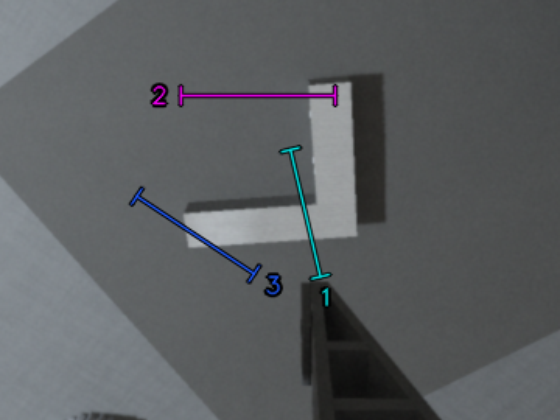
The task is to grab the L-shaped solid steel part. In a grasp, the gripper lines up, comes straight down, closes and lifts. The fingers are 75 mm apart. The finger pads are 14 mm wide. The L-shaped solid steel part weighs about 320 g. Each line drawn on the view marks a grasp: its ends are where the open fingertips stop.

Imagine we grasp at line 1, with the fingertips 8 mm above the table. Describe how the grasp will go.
It's held firmly, and lifts cleanly.
